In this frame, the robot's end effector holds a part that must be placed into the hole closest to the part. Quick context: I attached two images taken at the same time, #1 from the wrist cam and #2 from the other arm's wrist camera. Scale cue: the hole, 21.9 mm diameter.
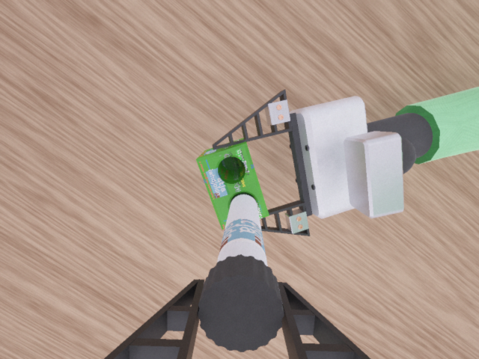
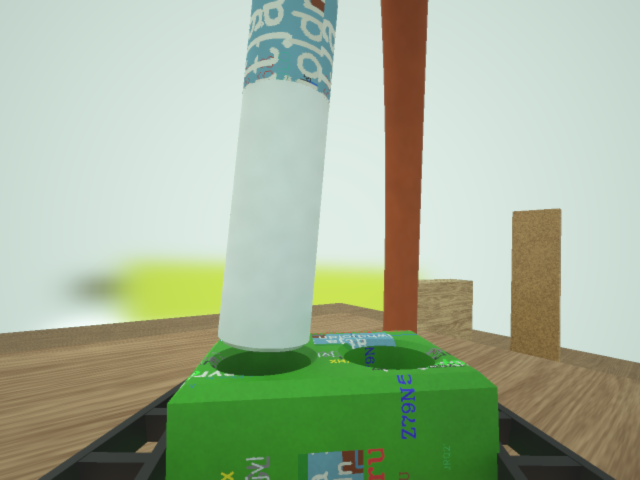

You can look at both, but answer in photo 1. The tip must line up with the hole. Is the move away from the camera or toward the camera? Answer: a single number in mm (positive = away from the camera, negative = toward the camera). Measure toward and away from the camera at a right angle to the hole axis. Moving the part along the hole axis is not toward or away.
-0.1

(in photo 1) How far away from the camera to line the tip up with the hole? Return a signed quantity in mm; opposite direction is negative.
-0.1

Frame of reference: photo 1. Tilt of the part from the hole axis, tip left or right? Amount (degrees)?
right, 2°

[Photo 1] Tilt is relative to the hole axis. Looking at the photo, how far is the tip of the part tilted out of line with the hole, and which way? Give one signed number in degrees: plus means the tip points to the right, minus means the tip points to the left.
2°

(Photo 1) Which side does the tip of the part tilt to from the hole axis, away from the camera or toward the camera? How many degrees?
away, 5°

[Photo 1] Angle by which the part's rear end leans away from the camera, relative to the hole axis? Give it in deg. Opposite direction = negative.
-5
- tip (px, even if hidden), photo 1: (243, 207)
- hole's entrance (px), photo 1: (243, 205)
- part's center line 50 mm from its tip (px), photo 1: (243, 231)
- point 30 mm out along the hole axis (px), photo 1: (244, 221)
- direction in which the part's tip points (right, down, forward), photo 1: [0.03, -0.17, 0.99]
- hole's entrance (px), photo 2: (264, 356)
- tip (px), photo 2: (264, 340)
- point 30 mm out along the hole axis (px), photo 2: (265, 230)
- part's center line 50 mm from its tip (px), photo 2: (283, 135)
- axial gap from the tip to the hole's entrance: 3.8 mm
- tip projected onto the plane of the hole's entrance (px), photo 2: (264, 356)
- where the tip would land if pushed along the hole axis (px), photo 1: (243, 205)
